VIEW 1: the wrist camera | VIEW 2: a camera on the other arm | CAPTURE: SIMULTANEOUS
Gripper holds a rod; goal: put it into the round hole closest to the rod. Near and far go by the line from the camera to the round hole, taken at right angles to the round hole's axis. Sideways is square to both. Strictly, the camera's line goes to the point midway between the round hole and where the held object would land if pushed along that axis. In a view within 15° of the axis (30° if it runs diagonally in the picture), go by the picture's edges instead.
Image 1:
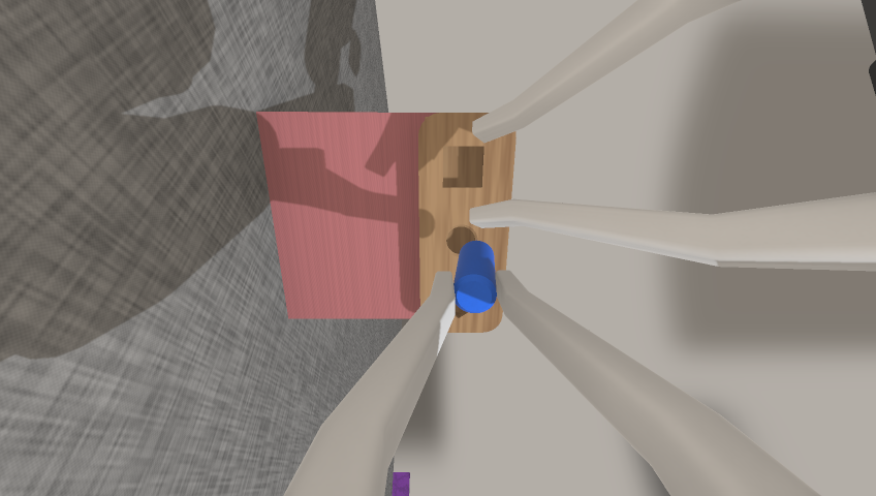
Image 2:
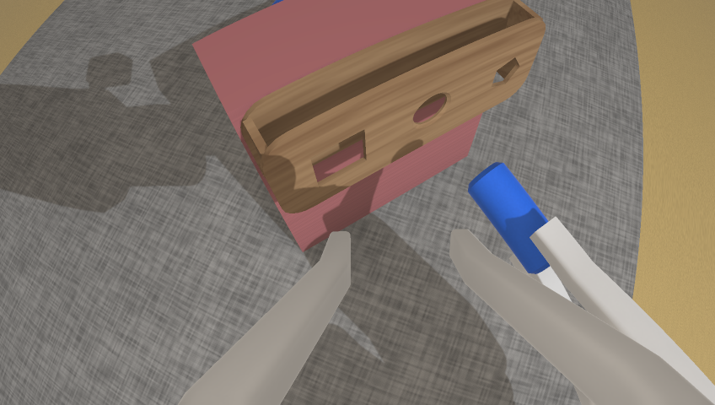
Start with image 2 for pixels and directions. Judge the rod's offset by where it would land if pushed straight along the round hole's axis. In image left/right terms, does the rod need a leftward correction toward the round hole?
No
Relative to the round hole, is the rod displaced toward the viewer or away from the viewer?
Toward the viewer
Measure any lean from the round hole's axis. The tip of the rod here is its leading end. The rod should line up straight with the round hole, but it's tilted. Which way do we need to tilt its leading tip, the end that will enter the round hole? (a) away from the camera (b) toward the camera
a
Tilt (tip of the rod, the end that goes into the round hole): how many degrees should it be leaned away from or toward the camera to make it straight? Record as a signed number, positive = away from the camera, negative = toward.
9°
